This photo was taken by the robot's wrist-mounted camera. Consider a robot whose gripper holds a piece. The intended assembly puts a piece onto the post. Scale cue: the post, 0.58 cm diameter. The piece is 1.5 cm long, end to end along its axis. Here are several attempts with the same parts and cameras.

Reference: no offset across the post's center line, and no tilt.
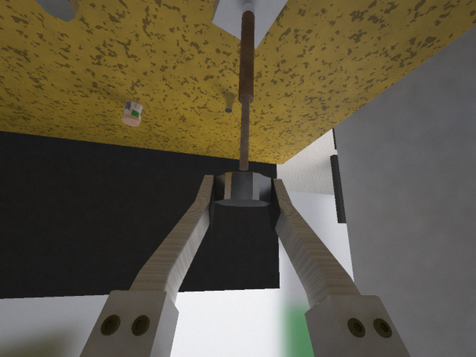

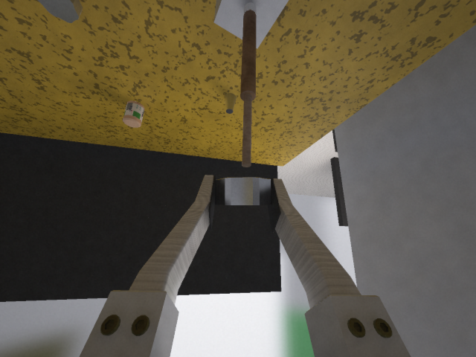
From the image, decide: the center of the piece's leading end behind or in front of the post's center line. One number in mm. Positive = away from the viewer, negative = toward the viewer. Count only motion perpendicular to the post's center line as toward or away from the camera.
1.1
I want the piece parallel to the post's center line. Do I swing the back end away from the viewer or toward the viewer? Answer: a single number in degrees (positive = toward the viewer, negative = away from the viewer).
10
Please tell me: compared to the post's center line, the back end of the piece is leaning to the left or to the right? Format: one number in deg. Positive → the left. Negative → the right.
-2
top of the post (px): (246, 165)
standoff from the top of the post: 9.5 mm

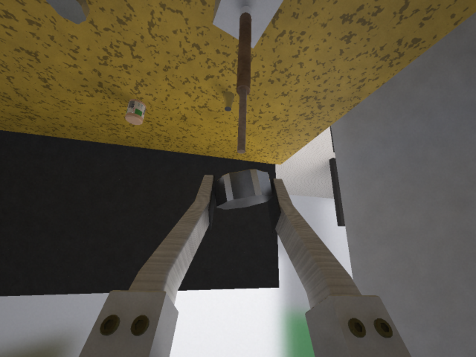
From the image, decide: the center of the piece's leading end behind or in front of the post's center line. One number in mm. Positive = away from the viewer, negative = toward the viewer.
-6.3
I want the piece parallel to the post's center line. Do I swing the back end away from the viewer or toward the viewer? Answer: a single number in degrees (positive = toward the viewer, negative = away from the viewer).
-1
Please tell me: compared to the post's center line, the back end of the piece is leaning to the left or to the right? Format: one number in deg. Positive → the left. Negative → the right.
-12
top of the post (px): (241, 151)
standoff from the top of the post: 22.6 mm

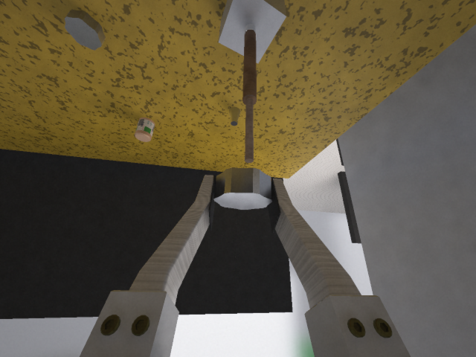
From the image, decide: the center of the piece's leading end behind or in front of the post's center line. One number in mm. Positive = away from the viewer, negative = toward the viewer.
-0.5
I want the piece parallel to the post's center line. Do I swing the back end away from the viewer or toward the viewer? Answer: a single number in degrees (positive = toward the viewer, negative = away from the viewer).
-2
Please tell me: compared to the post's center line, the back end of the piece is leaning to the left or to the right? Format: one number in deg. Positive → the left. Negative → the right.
0
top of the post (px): (249, 160)
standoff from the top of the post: 13.8 mm

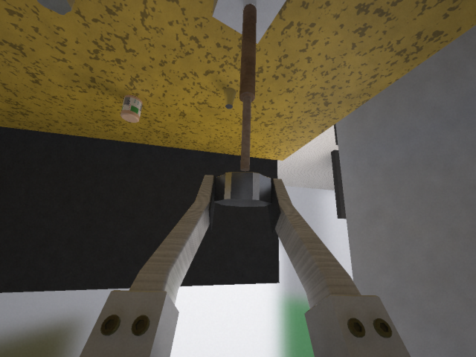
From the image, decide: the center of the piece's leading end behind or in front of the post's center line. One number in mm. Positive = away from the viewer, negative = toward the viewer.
0.9
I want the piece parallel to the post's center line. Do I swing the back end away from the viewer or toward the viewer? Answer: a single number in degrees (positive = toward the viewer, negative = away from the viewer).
-2
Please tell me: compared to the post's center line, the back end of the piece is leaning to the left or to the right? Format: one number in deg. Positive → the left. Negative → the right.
0
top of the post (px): (245, 169)
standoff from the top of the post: 6.4 mm

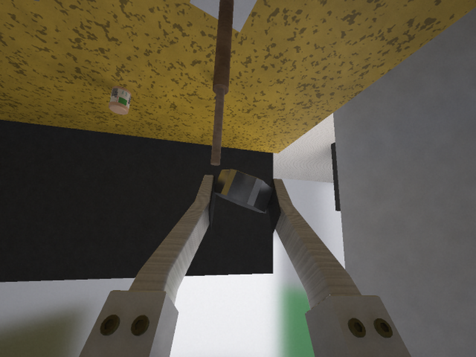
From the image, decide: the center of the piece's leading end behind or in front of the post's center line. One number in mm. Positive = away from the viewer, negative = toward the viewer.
0.7
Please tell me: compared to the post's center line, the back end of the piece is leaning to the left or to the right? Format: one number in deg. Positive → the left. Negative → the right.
20
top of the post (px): (215, 164)
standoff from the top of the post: 9.5 mm

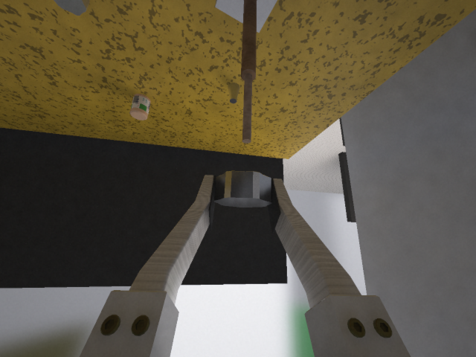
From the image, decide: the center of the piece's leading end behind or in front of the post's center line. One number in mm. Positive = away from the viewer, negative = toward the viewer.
3.1
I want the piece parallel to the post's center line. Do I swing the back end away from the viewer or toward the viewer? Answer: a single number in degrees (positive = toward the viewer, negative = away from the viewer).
-2
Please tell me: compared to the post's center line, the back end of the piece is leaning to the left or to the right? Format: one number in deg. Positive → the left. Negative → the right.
0
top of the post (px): (246, 141)
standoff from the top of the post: 25.4 mm

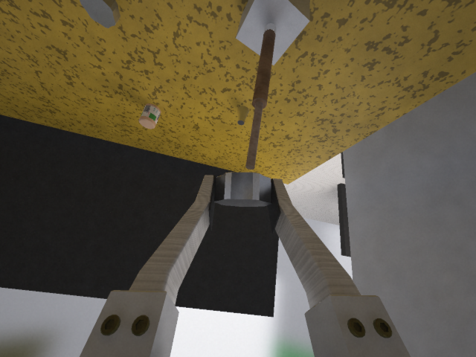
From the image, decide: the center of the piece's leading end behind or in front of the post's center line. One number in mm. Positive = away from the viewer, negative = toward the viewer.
1.7
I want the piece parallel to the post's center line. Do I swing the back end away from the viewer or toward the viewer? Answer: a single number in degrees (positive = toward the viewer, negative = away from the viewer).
6
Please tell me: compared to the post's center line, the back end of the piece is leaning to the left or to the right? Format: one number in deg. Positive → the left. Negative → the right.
-7
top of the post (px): (250, 167)
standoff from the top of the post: 8.5 mm
